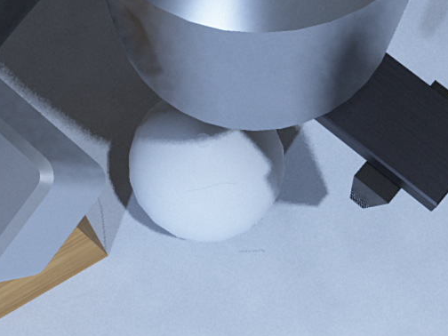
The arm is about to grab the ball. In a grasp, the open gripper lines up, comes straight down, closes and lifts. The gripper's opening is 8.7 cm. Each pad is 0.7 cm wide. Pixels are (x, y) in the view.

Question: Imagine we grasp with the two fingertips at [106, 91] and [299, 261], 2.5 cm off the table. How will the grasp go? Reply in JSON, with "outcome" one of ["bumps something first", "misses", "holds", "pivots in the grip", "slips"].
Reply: {"outcome": "holds"}
